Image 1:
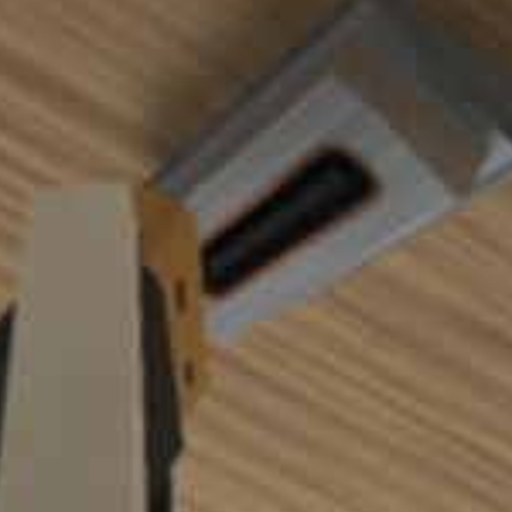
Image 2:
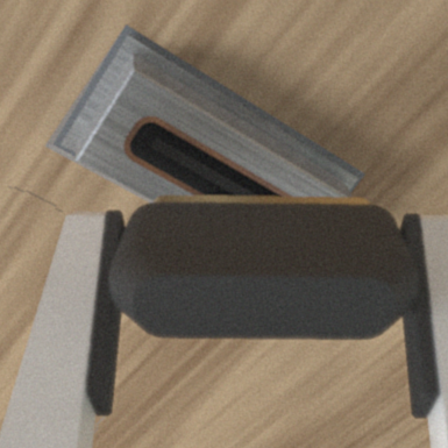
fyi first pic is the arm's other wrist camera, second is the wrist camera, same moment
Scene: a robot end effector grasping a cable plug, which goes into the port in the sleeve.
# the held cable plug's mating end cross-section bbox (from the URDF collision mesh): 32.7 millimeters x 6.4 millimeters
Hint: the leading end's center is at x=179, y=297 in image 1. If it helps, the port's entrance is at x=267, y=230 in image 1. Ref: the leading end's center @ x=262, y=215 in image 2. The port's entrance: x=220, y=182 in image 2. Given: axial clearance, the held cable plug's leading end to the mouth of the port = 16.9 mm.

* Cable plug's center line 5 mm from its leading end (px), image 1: x=151, y=331
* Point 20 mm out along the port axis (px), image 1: x=182, y=352
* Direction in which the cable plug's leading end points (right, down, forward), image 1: [0.58, -0.73, 0.36]
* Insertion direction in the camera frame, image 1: [0.51, -0.69, 0.51]
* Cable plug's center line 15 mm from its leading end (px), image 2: x=263, y=256
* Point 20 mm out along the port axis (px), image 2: x=234, y=238
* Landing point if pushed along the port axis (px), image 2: x=247, y=170
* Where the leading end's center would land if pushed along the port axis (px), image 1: x=253, y=195
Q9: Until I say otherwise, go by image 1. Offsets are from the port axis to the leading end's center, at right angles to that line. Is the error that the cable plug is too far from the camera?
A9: No
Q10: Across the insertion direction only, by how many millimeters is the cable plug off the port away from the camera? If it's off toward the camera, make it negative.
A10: -3.4 mm
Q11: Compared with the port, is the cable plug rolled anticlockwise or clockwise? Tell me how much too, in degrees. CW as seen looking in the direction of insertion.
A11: 34° anticlockwise
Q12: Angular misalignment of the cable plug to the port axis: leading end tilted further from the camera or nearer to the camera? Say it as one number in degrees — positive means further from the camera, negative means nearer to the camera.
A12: -9
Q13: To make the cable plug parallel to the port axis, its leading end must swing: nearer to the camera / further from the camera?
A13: Further
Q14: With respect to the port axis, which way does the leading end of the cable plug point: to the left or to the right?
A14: Right
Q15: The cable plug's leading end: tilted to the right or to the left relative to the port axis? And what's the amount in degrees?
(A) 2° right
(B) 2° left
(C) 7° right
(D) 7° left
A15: A
